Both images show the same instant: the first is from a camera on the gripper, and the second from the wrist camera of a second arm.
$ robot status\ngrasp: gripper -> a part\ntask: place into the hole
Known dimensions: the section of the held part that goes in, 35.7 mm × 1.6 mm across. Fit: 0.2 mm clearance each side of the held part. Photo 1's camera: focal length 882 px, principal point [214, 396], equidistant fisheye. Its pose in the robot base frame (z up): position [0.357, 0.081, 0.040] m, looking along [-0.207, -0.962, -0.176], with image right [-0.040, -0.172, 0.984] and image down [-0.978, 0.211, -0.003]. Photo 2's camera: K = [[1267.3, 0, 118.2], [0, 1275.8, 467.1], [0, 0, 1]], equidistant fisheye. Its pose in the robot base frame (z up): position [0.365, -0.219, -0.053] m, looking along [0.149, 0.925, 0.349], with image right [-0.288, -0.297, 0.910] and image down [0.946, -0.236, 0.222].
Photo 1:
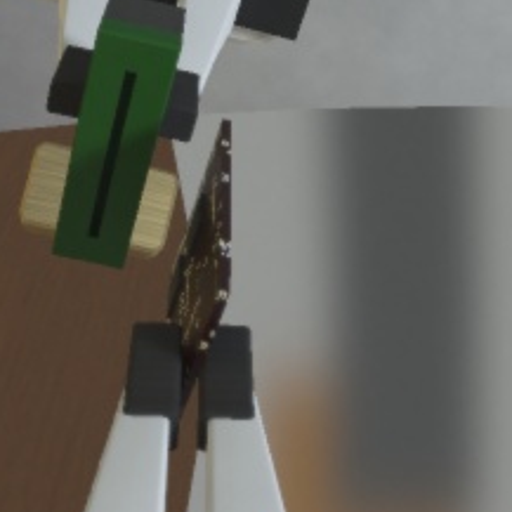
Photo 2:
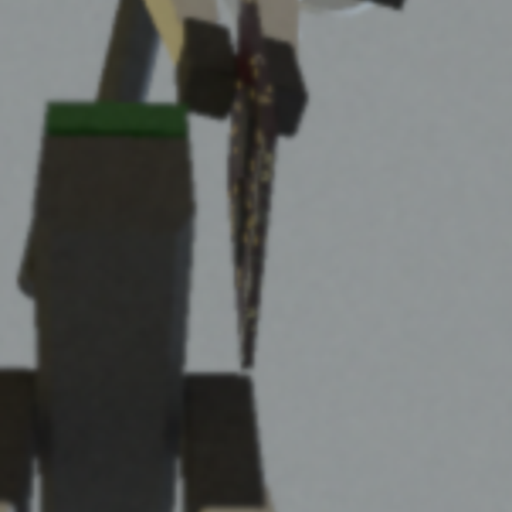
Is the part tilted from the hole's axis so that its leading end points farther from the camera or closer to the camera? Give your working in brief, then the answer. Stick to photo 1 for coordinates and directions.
Leading end at [199, 199]
30 mm back along its center line: [193, 310]
If it were straight, that would be at [196, 297]
The difference has a component of 13.6 px farther from the camera
At about 5.08 px/mm, that's 13.6 / 5.08 = 2.7 mm
Its rear end leans asin(2.7 / 30) = 5° that way, so its leading end points closer to the camera
=> closer

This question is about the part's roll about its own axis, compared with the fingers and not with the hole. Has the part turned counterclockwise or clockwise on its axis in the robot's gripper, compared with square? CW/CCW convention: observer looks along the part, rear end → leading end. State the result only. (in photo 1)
clockwise

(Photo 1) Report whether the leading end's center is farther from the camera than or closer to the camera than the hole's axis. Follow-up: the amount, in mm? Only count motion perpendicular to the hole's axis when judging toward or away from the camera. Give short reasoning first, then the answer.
Leading end at [199, 199], hole at [110, 158]
Gap along the axis ≈ 5.5 mm
Pushed straight in, it lands at [200, 184]
Its miss has a component of 14.9 px farther from the camera
Scale that way ≈ 4.65 px/mm
Offset = 14.9 / 4.65 = 3.2 mm
=> farther, 3.2 mm

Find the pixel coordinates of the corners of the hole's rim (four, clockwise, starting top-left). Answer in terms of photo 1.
[125, 70], [137, 73], [97, 238], [87, 236]

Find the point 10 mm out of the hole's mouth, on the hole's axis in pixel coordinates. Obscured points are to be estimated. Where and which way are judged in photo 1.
[104, 185]

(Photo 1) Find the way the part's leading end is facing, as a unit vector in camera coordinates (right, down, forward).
[0.02, -0.75, 0.66]

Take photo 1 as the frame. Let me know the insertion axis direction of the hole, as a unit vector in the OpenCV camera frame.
[0.01, -0.69, 0.73]

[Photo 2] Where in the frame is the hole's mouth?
[112, 291]

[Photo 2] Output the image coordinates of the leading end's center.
[258, 262]

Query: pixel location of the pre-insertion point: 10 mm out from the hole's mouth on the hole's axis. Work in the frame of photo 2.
[113, 246]

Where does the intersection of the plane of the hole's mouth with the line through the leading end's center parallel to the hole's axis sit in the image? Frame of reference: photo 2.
[262, 287]

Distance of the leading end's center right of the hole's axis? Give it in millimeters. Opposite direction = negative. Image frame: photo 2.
17.5
